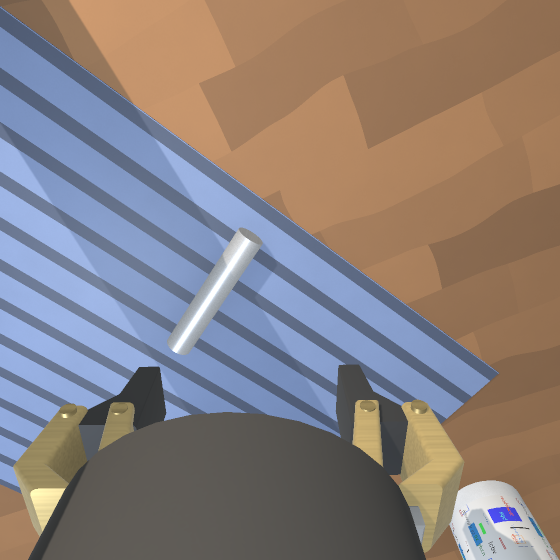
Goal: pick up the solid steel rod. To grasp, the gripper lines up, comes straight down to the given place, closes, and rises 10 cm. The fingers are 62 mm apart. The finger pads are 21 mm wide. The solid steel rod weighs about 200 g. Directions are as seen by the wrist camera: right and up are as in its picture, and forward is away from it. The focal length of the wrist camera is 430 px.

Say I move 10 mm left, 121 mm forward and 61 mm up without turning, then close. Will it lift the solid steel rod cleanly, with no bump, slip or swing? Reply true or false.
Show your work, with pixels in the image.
Open fingertips: (199, 247) and (296, 246)
Their height above the table: 13 mm
Way in: clear.
The fingers overlap it by 5 mm from their tips.
They meet a corner or a slope.
That's too steep for friction to hold.
Answer: false
